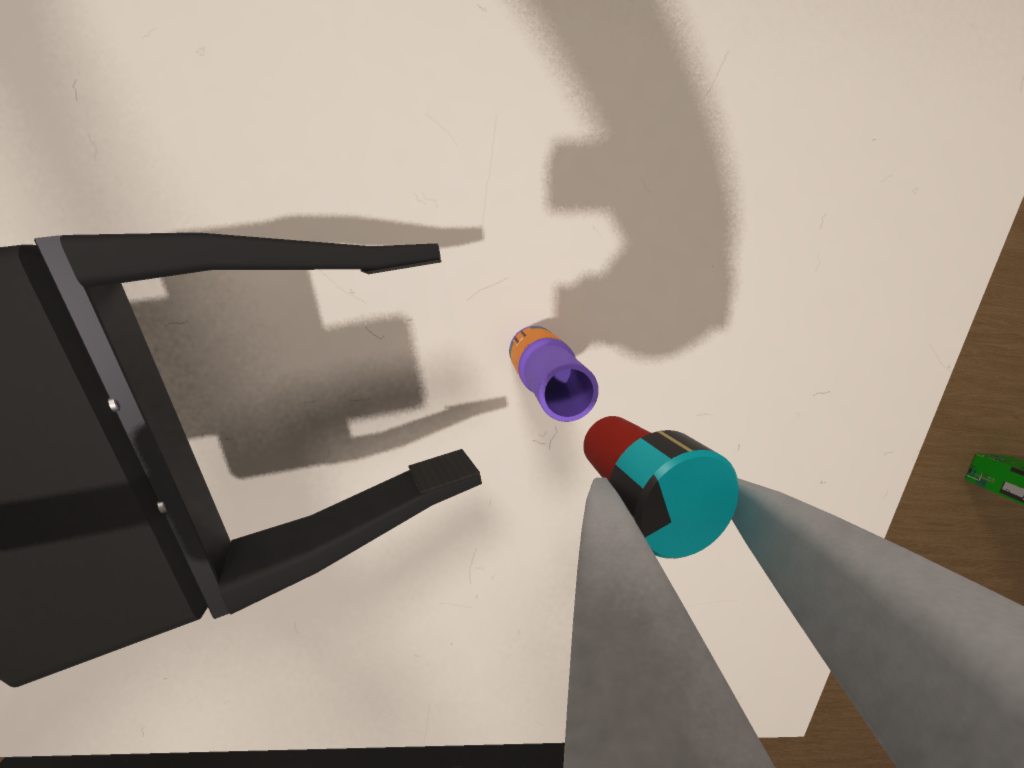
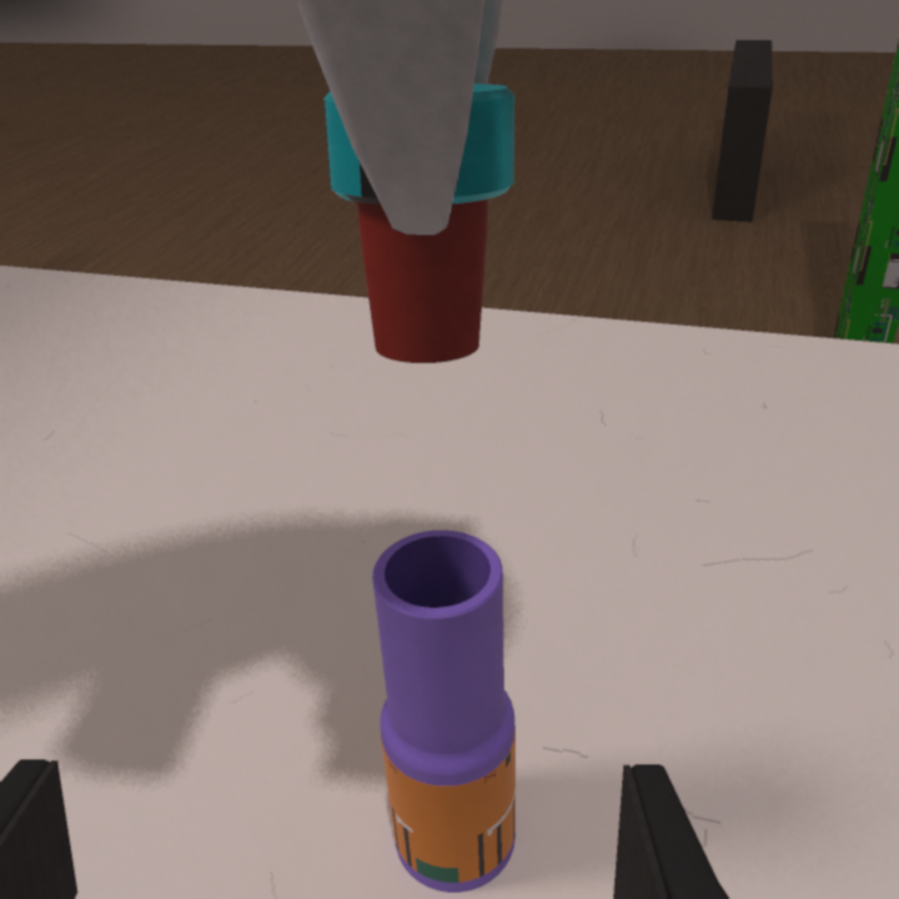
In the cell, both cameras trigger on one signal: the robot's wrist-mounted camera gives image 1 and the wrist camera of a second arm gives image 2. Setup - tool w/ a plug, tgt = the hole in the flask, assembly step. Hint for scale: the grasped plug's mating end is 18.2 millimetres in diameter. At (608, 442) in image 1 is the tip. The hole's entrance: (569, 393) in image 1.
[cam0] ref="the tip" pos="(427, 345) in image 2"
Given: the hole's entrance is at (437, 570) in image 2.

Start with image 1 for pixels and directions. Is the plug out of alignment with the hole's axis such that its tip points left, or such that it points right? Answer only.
Left
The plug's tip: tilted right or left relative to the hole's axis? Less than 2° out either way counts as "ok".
Left
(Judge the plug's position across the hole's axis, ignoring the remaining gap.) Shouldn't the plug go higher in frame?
Yes
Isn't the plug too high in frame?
No
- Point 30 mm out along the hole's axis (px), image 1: (592, 421)
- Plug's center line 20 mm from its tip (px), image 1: (648, 473)
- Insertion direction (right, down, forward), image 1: [-0.12, -0.27, 0.95]
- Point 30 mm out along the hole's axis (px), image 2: (427, 428)
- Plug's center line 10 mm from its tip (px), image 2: (425, 280)
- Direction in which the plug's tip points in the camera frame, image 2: [0.02, 0.91, 0.42]
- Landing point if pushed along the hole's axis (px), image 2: (441, 568)
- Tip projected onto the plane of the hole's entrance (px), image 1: (570, 395)
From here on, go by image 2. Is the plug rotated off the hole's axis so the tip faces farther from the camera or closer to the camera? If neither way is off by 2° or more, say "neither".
Closer
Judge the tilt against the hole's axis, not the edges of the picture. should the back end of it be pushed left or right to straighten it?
left
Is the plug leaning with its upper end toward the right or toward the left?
Its upper end is leaning toward the right.
